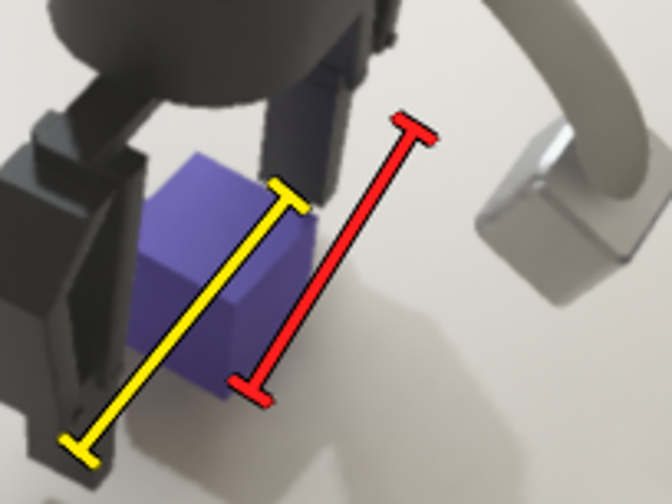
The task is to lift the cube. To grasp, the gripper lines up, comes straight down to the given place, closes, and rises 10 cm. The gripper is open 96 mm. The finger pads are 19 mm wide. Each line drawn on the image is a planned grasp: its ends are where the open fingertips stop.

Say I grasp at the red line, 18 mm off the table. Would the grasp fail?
Yes.
